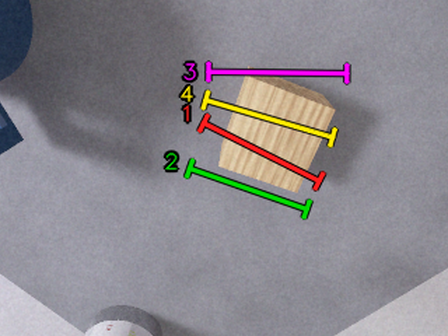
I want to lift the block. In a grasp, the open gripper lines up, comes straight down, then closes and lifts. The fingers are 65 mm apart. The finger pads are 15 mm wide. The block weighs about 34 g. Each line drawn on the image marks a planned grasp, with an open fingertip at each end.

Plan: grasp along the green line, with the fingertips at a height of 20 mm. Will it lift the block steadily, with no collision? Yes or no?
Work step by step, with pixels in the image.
Open fingertips: (189, 168) and (306, 209)
Way in: clear.
Between the pads: nothing. They close 4 mm to the side of it.
Answer: No
